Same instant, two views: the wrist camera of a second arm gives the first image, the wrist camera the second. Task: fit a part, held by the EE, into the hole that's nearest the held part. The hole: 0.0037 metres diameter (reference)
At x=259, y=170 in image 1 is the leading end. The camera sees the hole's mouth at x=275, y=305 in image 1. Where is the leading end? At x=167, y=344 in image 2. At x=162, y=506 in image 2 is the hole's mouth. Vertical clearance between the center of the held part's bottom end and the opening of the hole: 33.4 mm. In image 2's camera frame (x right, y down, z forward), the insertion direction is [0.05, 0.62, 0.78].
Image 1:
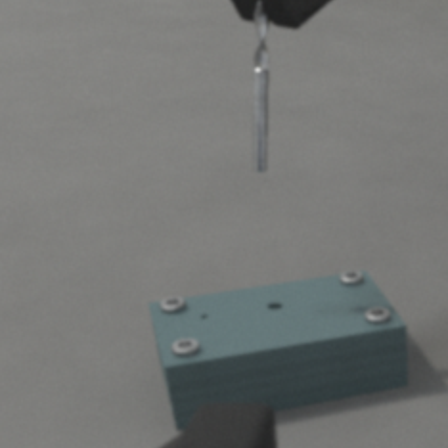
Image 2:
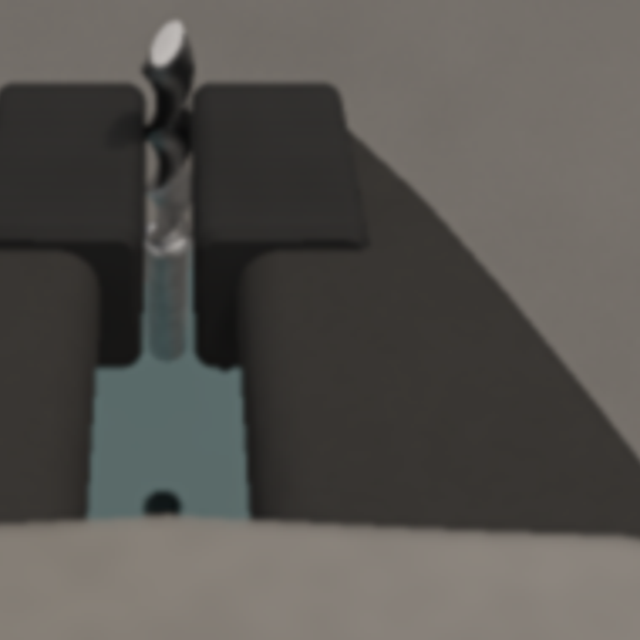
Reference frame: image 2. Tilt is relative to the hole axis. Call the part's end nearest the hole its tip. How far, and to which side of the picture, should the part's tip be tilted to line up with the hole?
1.7° to the right

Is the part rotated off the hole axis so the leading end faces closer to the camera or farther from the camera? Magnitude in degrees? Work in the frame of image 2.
farther, 10.2°

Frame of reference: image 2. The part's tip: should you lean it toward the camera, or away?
toward

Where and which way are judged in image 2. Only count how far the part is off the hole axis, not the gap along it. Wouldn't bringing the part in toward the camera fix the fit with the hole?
No

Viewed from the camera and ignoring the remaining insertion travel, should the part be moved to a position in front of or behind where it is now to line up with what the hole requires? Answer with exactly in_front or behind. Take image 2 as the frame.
behind

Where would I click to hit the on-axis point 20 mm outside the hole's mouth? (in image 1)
x=266, y=229

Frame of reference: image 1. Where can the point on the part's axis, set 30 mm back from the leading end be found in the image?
x=261, y=30

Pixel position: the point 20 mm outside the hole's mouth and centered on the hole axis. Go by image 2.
x=151, y=411

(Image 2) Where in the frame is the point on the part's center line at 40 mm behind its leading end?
x=167, y=117

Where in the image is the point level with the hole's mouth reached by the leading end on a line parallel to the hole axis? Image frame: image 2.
x=183, y=515

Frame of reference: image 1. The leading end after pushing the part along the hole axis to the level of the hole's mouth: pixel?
x=273, y=301

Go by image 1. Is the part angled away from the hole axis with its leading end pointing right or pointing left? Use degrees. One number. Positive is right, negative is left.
-7.2
